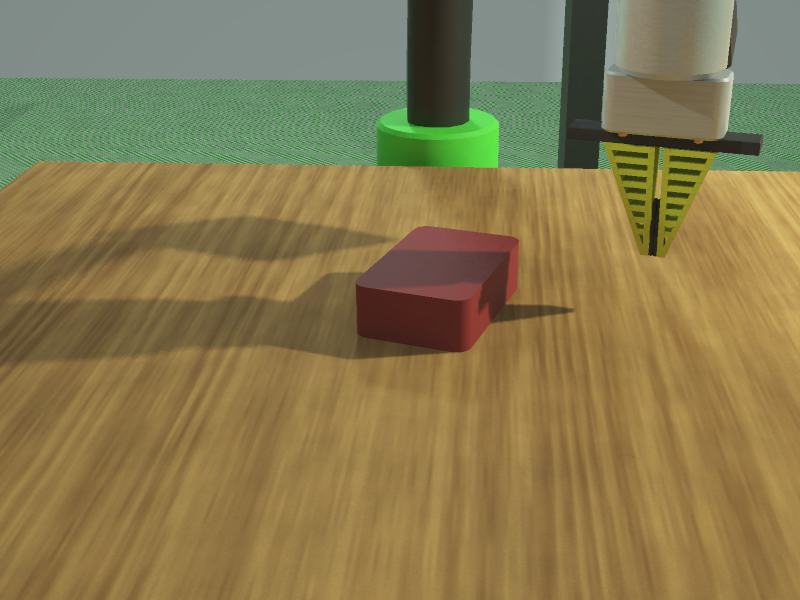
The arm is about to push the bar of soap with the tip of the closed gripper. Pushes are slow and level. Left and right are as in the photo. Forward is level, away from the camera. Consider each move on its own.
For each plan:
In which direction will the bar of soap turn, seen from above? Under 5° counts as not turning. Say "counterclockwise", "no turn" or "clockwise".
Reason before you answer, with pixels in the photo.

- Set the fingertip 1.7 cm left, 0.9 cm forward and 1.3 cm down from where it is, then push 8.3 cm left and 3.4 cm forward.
Center of mass: (440, 284)
Path: (612, 272) to (442, 249)
Looking along the push, its line passes 4.2 cm right of the center of mass.
Pushing on the right turns it counterclockwise.
Answer: counterclockwise

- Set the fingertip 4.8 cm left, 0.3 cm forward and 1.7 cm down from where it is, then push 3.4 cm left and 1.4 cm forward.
Center of mass: (440, 284)
Path: (552, 285) to (482, 275)
Looking along the push, its line passes 2.5 cm right of the center of mass.
Pushing on the right turns it counterclockwise.
Answer: counterclockwise

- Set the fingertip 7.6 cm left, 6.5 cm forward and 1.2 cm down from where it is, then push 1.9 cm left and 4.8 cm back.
Center of mass: (440, 284)
Path: (486, 233) to (454, 266)
The line of the push goes through the center of mass.
That leaves almost no lever to turn it.
Answer: no turn

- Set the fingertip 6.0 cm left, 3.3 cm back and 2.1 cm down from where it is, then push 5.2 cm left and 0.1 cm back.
Center of mass: (440, 284)
Path: (534, 323) to (423, 325)
Looking along the push, its line passes 3.2 cm left of the center of mass.
Pushing on the left turns it clockwise.
Answer: clockwise

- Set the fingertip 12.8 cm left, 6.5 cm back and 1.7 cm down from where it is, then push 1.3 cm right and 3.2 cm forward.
Center of mass: (440, 284)
Path: (387, 347) to (416, 317)
The line of the push goes through the center of mass.
That leaves almost no lever to turn it.
Answer: no turn

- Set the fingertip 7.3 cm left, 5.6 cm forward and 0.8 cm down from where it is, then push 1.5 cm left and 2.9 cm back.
Center of mass: (440, 284)
Path: (493, 230) to (468, 250)
Looking along the push, its line passes 0.1 cm left of the center of mass.
That leaves almost no lever to turn it.
Answer: no turn

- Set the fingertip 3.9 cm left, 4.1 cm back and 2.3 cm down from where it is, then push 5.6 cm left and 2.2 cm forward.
Center of mass: (440, 284)
Path: (583, 334) to (459, 314)
Looking along the push, its line passes 1.2 cm left of the center of mass.
Pushing on the left turns it clockwise.
Answer: clockwise

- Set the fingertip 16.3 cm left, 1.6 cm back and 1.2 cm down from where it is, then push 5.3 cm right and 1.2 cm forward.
Center of mass: (440, 284)
Path: (317, 293) to (426, 282)
The line of the push goes through the center of mass.
The fingertip meets that side 35° from head-on, so it slides along it, and the force ends up right of the center of mass.
That turns it counterclockwise.
Answer: counterclockwise
